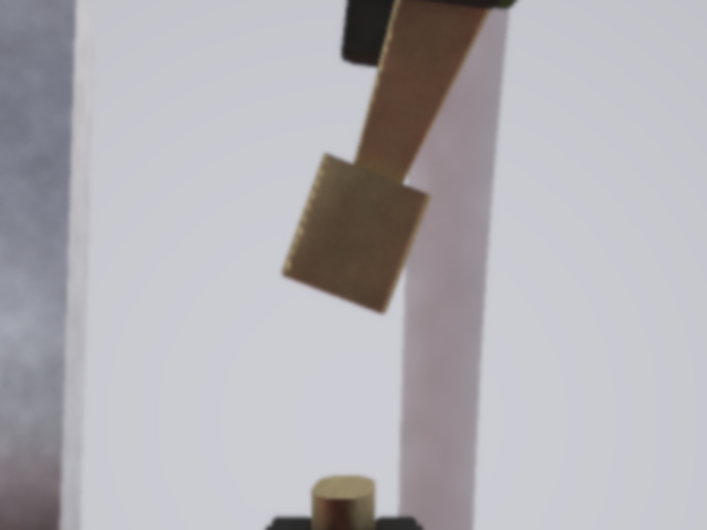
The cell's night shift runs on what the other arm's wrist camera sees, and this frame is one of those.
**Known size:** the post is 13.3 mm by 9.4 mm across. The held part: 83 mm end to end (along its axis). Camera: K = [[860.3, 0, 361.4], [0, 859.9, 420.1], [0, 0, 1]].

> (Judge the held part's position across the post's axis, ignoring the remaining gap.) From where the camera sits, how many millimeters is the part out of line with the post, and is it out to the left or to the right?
1 mm, to the left

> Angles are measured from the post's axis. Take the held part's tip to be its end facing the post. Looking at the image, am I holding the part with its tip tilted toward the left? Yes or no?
Yes

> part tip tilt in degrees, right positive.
-21

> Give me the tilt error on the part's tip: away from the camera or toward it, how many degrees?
Away from the camera, 2°

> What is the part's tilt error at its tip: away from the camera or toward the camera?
The tip is off by 2° away from the camera.
